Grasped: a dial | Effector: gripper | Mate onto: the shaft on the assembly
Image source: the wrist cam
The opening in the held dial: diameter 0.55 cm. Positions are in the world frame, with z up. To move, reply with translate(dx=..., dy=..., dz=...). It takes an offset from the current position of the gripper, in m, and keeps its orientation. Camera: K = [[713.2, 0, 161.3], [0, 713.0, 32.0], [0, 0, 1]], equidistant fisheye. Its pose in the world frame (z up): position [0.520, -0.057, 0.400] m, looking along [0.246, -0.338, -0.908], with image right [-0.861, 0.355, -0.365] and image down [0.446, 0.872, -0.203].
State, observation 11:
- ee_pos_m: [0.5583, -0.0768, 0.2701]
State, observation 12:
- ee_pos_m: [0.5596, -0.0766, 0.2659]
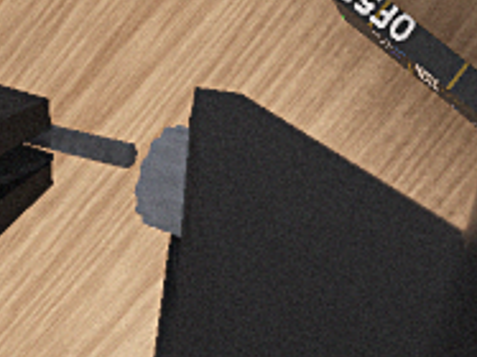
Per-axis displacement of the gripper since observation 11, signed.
[0.0013, 0.0002, -0.0042]

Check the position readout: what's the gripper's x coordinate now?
0.5596 m
